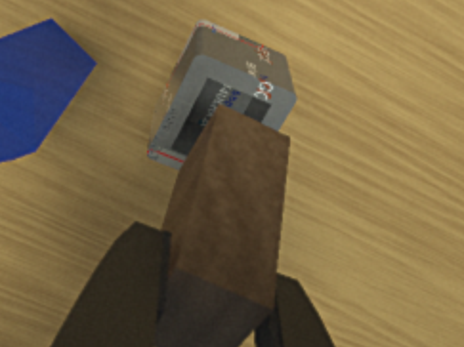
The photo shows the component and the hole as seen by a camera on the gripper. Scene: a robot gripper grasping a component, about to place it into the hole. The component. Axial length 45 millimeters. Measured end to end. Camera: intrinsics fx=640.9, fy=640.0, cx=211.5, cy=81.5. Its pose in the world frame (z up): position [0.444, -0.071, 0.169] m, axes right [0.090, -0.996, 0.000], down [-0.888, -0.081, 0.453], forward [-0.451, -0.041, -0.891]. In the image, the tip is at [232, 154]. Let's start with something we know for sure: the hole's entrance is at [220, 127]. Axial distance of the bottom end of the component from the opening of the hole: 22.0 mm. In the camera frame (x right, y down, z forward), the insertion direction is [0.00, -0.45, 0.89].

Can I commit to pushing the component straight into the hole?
Not yet. Tilt the component's tail end 9.7° right and 7.0° to the near side, pivoting on its tip. Shift the component 2.8 mm left and 5.9 mm to the far side. Then slide it straight in.

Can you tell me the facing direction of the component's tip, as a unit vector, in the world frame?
[0.14, -0.15, -0.98]

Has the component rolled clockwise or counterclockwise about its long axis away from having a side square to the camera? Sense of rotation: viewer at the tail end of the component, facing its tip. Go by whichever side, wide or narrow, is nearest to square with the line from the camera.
clockwise

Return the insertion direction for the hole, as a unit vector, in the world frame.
[0.00, 0.00, -1.00]

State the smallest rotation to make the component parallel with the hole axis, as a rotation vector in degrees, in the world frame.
[9, 8, 0]
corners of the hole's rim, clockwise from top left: [207, 77], [272, 104], [231, 173], [170, 149]
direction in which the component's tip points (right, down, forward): [0.16, -0.56, 0.81]
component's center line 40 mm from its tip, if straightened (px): [239, 282]
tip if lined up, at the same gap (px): [221, 176]
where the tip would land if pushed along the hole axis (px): [230, 107]
